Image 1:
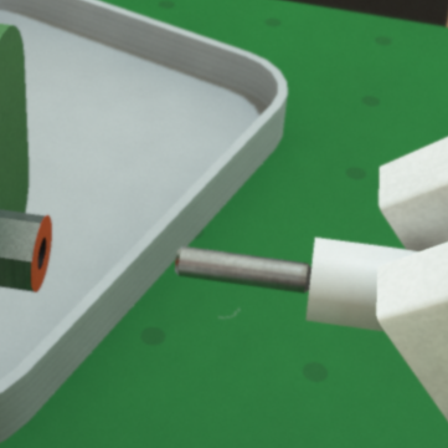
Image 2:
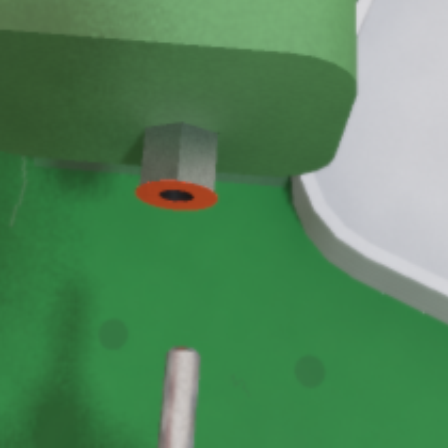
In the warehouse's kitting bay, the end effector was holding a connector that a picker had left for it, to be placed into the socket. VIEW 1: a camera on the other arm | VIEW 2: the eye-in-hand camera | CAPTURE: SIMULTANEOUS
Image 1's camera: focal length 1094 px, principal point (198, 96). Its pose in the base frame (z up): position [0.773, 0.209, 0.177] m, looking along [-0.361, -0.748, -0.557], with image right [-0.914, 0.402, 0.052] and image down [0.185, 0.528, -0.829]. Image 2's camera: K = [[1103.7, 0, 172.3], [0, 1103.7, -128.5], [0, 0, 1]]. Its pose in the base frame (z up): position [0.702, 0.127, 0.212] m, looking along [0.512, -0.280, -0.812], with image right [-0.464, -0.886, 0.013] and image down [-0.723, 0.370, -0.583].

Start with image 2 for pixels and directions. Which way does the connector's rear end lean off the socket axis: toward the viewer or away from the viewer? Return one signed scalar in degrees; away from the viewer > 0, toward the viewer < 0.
-1

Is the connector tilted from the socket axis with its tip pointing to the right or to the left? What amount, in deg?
1° right
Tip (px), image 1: (176, 260)
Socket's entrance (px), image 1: (41, 253)
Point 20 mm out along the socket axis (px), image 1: (189, 274)
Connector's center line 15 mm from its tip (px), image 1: (288, 275)
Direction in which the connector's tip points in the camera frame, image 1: [-0.99, -0.12, 0.12]
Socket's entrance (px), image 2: (176, 195)
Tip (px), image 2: (183, 349)
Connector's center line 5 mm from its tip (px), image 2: (179, 396)
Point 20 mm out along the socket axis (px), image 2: (162, 367)
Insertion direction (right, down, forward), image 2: [0.08, -0.81, 0.58]
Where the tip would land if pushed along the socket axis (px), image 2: (194, 197)
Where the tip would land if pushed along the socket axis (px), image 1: (46, 242)

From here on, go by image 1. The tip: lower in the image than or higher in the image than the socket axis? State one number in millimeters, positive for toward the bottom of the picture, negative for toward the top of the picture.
-2
